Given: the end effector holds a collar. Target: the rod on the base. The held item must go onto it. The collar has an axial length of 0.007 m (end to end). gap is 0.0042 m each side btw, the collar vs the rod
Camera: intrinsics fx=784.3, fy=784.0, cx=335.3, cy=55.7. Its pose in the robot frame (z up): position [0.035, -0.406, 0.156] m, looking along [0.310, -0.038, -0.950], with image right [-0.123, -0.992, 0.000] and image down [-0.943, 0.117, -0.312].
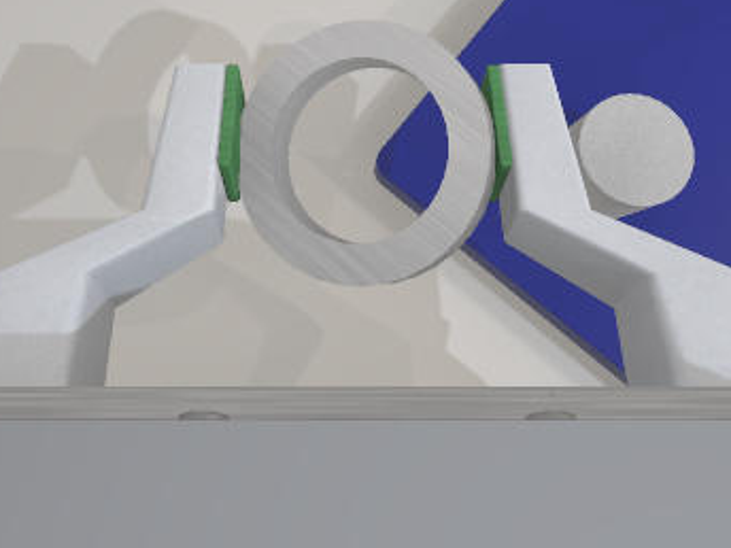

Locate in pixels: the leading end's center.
(370, 153)
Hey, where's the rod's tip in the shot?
(636, 148)
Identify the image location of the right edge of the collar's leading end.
(497, 148)
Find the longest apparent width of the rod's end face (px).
120 px
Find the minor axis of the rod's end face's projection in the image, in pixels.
106 px
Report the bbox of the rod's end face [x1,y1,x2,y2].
[579, 93, 693, 206]
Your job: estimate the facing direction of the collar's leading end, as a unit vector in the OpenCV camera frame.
[0.32, 0.23, 0.92]
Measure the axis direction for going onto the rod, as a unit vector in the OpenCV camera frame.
[0.00, 0.31, 0.95]
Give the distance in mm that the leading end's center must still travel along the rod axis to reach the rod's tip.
7.3 mm
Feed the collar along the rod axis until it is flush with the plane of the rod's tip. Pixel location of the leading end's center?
(368, 162)
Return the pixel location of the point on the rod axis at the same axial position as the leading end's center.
(654, 139)
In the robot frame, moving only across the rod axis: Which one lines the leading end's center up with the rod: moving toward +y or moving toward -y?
-y
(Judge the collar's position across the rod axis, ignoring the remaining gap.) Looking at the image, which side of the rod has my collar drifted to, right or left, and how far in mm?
Left, 43.3 mm
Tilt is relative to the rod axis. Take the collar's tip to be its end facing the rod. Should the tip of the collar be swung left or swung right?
It should be swung left.
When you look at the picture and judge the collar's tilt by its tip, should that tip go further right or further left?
The tip should go further left.
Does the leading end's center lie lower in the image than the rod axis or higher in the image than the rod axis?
Lower
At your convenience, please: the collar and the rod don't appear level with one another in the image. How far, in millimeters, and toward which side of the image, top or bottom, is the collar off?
Toward the bottom, 2.3 mm
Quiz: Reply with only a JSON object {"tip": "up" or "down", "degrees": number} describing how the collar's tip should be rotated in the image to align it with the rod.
{"tip": "down", "degrees": 4}
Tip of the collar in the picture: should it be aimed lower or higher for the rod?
lower
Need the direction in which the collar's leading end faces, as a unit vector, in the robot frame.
[0.03, -0.33, -0.94]
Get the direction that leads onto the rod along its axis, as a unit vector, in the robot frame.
[0.00, 0.00, -1.00]
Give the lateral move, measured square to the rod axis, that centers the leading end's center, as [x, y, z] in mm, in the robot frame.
[-3.1, -43.3, 0.0]
